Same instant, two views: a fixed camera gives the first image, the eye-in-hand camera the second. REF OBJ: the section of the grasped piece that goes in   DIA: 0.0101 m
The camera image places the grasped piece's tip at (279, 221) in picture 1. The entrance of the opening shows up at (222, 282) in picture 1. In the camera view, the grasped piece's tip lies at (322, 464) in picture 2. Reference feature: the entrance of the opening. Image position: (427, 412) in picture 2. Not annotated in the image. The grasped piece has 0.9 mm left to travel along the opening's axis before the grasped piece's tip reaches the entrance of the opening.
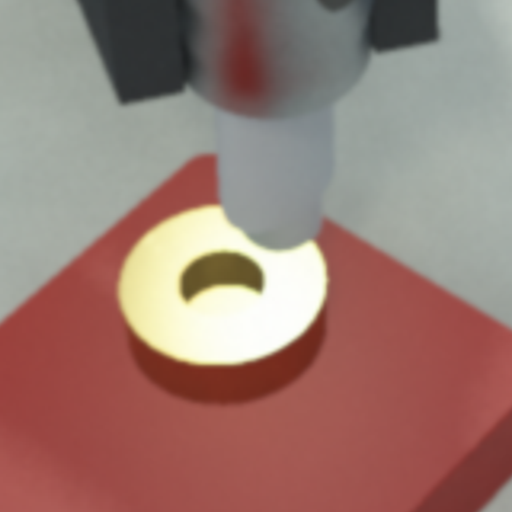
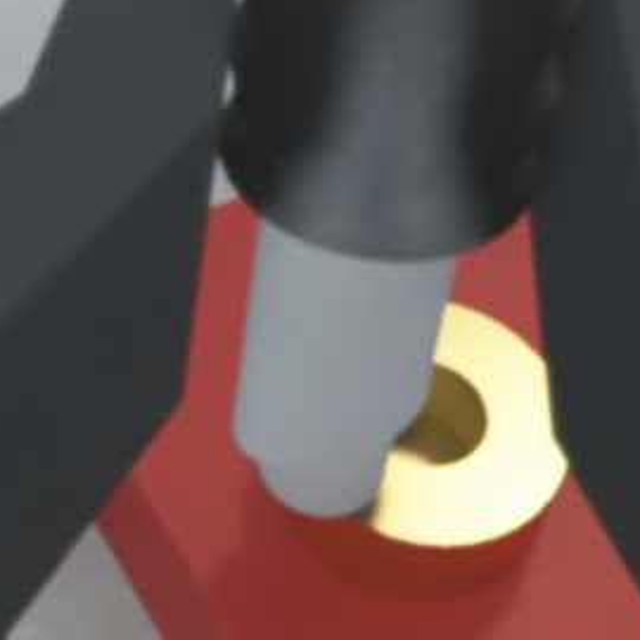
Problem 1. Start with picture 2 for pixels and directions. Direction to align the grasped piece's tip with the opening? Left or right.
right
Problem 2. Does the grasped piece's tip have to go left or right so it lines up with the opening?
right
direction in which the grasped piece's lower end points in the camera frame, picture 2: [-0.14, 0.85, 0.51]
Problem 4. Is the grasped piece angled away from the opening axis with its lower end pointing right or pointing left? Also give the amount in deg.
2° right
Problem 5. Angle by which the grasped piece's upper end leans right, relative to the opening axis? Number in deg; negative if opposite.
-2
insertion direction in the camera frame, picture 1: [-0.01, 0.65, 0.76]
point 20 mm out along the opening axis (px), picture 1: (209, 165)
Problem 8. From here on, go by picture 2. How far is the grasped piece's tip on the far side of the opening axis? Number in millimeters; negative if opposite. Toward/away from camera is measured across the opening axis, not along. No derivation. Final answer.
-8
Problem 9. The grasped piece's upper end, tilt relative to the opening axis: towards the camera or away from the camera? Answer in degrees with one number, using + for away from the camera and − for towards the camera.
4
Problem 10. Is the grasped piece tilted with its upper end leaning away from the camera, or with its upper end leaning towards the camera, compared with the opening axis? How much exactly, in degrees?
4° away
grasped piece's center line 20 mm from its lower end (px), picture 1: (275, 113)
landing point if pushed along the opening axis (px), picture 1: (280, 226)
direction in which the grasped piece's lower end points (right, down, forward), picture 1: [-0.04, 0.60, 0.80]
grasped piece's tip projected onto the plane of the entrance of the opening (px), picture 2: (321, 471)
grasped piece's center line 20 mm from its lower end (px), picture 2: (355, 276)
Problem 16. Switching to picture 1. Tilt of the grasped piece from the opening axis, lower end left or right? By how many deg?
1° left
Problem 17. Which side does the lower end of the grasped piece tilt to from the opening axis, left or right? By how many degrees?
1° left
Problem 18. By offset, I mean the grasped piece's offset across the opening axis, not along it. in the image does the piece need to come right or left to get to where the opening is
left
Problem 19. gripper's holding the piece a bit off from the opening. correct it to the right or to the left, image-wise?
to the left
